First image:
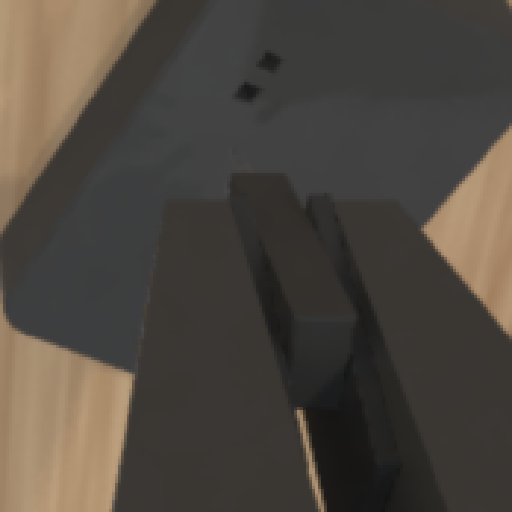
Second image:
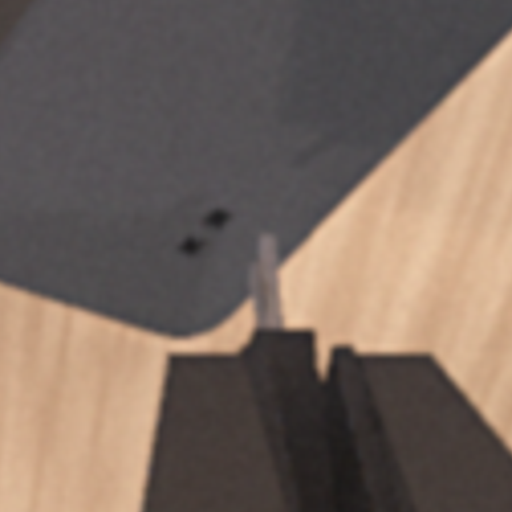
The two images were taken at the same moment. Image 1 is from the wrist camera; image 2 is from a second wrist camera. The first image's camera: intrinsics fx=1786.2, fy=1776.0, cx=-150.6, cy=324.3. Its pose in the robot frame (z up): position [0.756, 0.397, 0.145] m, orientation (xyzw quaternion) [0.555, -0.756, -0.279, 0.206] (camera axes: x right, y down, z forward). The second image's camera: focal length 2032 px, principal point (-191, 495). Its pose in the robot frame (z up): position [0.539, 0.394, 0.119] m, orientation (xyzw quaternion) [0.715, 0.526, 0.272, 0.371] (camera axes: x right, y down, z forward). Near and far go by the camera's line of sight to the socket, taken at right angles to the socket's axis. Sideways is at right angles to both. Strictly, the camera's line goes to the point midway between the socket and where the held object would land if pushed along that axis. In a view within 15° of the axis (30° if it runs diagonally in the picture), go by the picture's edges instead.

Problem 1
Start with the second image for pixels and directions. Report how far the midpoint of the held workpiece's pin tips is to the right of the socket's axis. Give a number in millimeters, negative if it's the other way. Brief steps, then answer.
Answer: Leading end at (261, 252), socket at (205, 233)
Gap along the axis ≈ 6.7 mm
Pushed straight in, it lands at (250, 186)
Its miss has a component of 51.9 px to the right
Scale that way ≈ 13.17 px/mm
Offset = 51.9 / 13.17 = 3.9 mm
Answer: 3.9
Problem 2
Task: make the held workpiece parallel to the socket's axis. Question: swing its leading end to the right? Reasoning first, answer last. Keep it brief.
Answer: Leading end at (261, 252)
10 mm back along its center line: (273, 371)
If it were straight, that would be at (279, 357)
The difference has a component of 7.1 px to the left
At about 14.18 px/mm, that's 7.1 / 14.18 = 0.5 mm
Its tail end leans asin(0.5 / 10) = 3° that way, so its leading end points to the right
Answer: No
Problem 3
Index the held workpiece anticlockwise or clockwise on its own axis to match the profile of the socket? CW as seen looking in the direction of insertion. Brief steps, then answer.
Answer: Across its leading end, its midline runs from (254, 252) to (268, 252)
Matched to the socket, that would run from (255, 251) to (267, 254)
So it's rolled about 25° anticlockwise
Answer: Clockwise
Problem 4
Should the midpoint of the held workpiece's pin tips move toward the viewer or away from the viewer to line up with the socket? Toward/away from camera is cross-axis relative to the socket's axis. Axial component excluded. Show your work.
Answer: The second image: leading end at (261, 252), socket at (205, 233)
The first image: leading end at (233, 170), socket at (258, 78)
Let g be the gap along the axis, d the offset away from the second image's camera, and s the offset to the right in the second image
s ≈ 3.9 mm
In the second image it looks 2.1 mm out along the axis: 0.75 g + 0.66 d - 0.01 s = 2.1
In the first image it looks 7.0 mm out along the axis: 0.57 g - 0.81 d - 0.11 s = 7.0
Solving: g = 6.7 mm, d = -4.4 mm
Answer: Away
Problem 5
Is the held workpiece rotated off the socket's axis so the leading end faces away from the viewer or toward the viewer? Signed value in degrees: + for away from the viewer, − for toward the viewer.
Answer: -10
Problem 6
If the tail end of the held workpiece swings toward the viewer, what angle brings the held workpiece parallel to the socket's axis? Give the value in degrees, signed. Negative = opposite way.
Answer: 10
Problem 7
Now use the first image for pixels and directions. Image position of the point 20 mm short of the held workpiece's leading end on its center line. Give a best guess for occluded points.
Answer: (281, 280)
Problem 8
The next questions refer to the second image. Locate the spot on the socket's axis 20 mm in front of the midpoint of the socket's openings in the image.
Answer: (235, 438)
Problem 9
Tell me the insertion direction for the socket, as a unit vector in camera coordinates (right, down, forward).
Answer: [0.00, -0.82, 0.58]
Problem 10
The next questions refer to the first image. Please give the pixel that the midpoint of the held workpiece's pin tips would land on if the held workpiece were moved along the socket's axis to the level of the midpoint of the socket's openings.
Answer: (221, 127)
